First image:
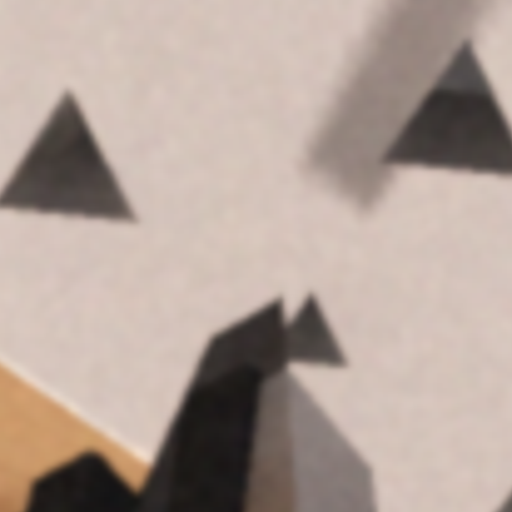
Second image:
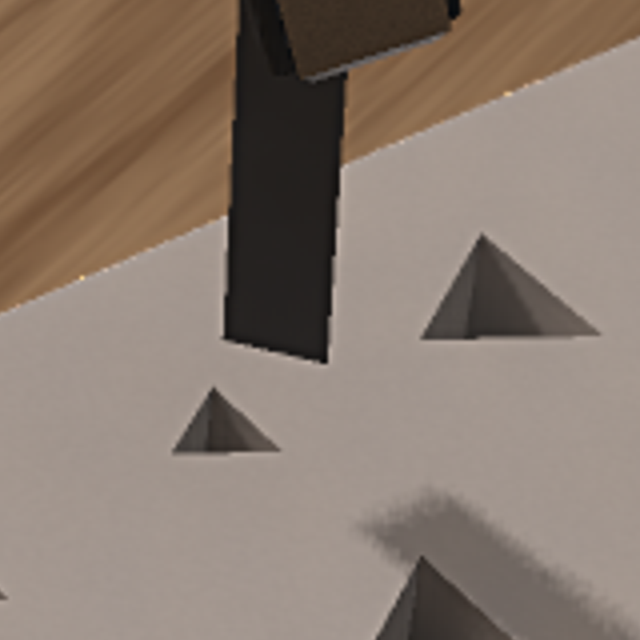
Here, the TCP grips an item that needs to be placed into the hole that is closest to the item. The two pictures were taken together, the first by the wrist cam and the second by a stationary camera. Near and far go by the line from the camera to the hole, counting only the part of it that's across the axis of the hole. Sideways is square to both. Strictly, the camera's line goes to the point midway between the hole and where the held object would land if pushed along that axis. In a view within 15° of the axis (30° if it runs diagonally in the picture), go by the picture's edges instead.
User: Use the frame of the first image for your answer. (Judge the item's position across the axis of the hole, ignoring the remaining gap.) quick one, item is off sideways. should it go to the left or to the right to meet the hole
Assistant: to the right
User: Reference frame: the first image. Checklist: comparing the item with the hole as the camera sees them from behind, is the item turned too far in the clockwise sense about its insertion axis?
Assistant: Yes
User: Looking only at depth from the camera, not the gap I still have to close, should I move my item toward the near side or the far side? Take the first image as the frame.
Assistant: Toward the far side.
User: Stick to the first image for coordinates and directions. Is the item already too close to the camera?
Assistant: Yes
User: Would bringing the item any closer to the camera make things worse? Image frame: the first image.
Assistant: Yes
